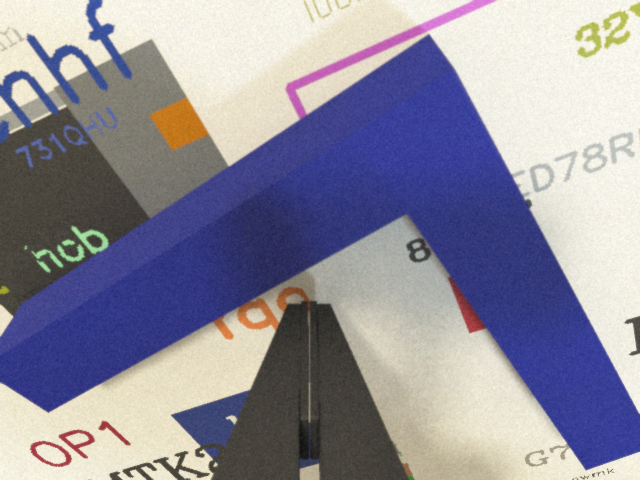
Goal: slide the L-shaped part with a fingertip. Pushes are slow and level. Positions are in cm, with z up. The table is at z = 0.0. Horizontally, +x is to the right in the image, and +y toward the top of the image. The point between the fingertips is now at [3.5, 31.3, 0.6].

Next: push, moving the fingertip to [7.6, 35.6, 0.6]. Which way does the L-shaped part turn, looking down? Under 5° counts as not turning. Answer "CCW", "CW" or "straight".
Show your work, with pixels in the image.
The push goes from [309, 320] to [497, 172].
In the image, it goes mostly right.
The center of mass is at [373, 281]. Projected to the push's height, it's at [371, 267].
The push's line passes through the center of mass.
Pushing right, through the center of mass, slides it with almost no turn.
Answer: straight

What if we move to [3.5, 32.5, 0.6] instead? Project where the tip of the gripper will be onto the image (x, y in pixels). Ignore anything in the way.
[308, 285]
